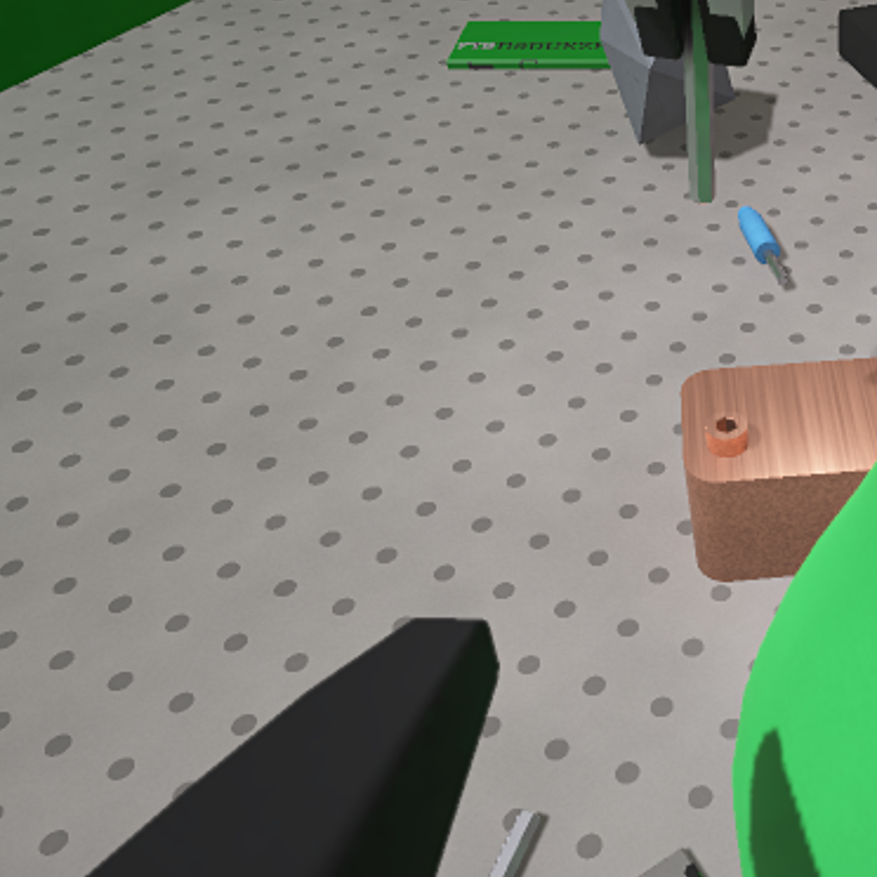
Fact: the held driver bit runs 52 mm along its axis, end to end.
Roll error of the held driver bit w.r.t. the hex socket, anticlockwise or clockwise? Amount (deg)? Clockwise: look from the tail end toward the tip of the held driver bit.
Unclear from this view: probably between 33.0° clockwise and 5.0° anticlockwise. I'd look again from closer, or from another side.
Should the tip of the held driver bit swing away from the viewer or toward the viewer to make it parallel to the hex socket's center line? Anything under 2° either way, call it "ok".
away
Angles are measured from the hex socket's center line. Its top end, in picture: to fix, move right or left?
left
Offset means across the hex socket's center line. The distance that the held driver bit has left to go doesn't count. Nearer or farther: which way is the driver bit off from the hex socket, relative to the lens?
Nearer
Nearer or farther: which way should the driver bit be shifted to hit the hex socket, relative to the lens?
Farther
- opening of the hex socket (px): (726, 424)
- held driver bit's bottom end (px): (702, 198)
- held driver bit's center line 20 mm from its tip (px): (699, 90)
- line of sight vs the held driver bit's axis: 63.0°
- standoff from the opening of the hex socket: 58.6 mm
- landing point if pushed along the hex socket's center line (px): (723, 429)
